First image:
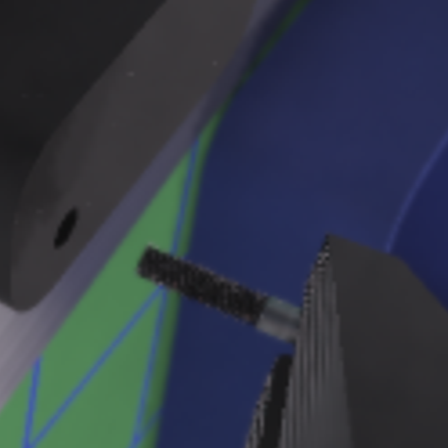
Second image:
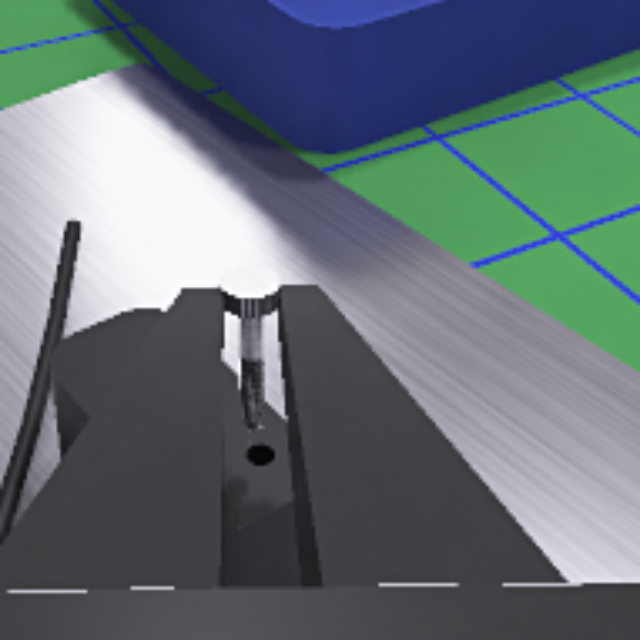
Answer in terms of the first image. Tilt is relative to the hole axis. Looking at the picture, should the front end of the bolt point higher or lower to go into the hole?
higher
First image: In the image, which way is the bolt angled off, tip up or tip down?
Tip down
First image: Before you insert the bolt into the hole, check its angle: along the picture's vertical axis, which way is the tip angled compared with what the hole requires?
Down
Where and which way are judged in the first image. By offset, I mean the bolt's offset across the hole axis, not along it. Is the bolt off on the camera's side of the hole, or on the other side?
the camera's side
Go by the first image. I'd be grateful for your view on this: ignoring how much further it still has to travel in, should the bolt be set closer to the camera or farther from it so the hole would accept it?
farther
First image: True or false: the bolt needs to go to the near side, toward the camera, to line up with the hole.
False
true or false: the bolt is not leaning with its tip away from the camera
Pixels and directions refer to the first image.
true
